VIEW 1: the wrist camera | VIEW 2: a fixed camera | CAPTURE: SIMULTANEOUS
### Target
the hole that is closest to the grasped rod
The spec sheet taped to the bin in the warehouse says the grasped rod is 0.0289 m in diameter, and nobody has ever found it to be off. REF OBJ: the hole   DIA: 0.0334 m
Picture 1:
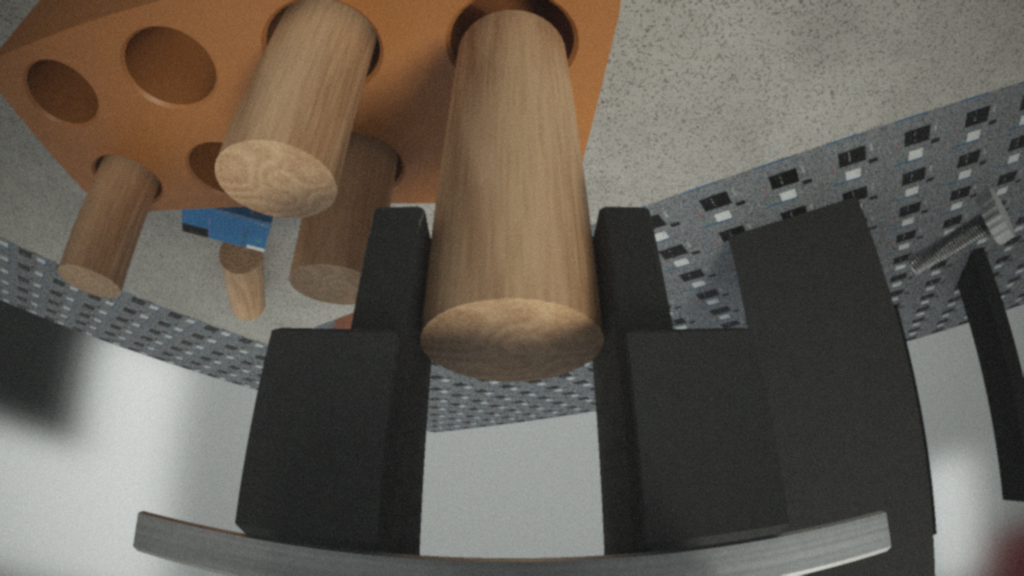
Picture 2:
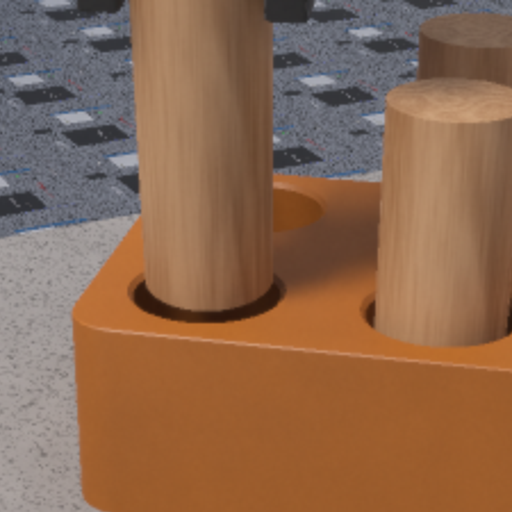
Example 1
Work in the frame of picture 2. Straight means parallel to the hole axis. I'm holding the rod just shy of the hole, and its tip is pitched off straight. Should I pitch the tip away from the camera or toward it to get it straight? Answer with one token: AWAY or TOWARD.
TOWARD
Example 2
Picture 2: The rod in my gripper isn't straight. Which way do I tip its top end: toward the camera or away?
Away from the camera.
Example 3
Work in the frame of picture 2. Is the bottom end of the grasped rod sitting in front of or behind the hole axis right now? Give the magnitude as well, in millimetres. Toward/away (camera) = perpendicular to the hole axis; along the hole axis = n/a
2.6 mm behind
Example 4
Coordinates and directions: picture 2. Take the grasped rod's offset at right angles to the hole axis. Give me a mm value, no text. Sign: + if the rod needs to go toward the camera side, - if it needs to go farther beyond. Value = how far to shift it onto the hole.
2.6
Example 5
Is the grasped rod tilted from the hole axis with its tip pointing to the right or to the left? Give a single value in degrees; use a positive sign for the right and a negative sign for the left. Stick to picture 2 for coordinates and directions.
1
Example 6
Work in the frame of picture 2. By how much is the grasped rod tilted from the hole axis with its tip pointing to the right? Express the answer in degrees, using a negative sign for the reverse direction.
1
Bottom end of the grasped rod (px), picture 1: [512, 57]
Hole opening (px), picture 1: [512, 44]
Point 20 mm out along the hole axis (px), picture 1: [512, 93]
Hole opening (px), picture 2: [206, 289]
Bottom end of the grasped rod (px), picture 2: [209, 276]
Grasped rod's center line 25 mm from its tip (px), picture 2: [206, 175]
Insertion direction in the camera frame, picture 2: [0.00, 0.84, 0.54]
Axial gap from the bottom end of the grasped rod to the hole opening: 2.1 mm
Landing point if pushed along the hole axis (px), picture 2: [209, 285]
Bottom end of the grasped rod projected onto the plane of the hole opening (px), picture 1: [511, 52]
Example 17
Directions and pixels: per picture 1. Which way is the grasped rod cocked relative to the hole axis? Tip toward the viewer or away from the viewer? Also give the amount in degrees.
8° away
